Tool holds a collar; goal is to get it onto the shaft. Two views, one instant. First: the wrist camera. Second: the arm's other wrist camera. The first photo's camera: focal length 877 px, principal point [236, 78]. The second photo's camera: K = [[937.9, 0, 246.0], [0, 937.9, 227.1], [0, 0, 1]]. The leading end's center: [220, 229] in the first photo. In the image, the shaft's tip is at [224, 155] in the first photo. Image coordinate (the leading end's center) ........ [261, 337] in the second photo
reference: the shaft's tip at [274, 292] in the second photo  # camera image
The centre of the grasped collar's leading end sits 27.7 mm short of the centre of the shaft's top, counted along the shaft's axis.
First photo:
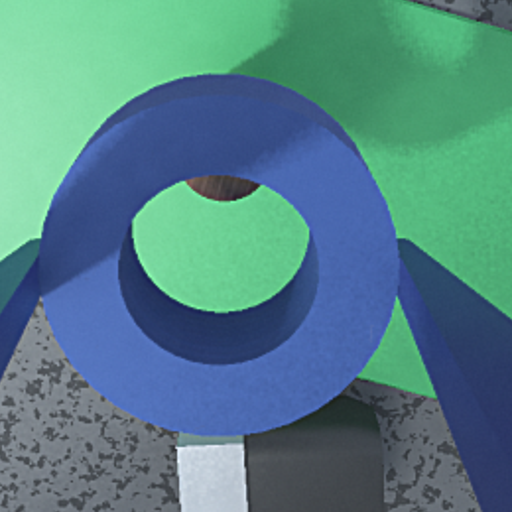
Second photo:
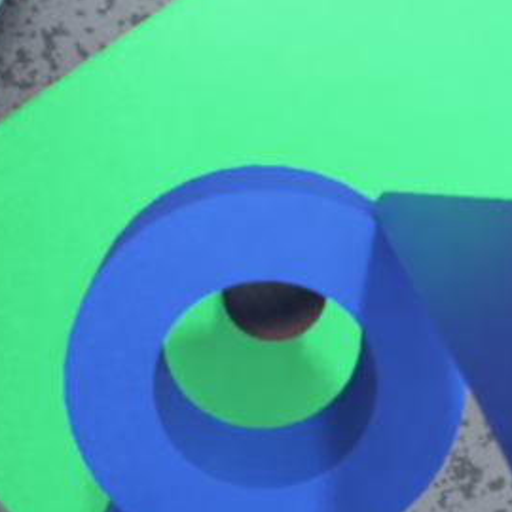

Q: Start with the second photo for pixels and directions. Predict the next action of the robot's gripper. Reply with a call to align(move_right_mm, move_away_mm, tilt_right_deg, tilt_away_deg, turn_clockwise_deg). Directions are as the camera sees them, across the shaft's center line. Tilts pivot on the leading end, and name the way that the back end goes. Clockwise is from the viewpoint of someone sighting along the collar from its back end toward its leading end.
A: align(2.6, 2.9, 0, 0, 0)
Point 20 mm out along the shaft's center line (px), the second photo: [280, 335]
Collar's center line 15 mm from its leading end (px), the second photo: [264, 383]
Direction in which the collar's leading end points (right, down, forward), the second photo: [-0.01, -0.25, 0.97]
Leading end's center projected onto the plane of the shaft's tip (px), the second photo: [257, 276]
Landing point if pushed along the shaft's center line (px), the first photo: [223, 176]
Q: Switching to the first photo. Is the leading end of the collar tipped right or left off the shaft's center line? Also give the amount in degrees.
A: Right, 0.1°
